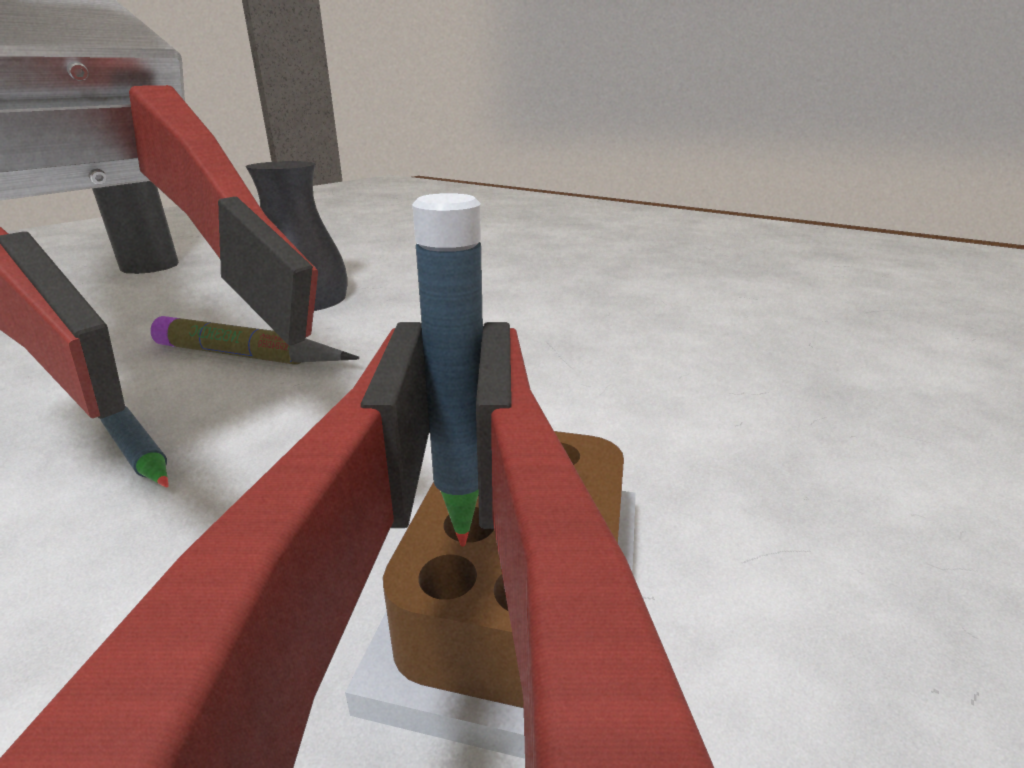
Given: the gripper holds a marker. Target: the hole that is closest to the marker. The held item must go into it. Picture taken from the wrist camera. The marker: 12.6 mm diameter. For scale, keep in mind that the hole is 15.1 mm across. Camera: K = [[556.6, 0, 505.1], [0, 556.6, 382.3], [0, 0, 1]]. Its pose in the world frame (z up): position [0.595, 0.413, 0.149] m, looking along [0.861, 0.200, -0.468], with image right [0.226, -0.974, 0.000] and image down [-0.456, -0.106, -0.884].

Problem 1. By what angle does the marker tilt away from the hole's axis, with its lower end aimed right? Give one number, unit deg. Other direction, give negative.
0
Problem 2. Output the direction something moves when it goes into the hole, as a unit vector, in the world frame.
[0.00, 0.00, -1.00]
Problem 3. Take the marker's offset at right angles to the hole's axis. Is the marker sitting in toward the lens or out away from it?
out
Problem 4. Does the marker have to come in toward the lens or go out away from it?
in
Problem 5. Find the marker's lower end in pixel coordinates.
(462, 544)
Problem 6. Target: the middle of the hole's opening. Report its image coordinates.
(447, 576)
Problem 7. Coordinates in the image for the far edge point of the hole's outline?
(446, 554)
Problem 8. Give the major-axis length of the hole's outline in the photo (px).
59 px
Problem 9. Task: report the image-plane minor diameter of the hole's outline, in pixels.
44 px
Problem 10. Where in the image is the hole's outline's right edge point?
(476, 573)
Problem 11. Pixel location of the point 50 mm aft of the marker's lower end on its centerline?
(454, 371)
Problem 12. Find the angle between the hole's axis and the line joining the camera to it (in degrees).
43°
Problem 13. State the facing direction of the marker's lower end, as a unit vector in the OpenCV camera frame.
[0.00, 0.88, 0.47]
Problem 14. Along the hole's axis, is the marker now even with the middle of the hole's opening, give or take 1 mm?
No
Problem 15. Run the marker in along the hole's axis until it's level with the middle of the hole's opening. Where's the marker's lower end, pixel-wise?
(463, 565)
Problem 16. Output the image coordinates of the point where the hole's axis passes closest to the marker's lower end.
(446, 555)
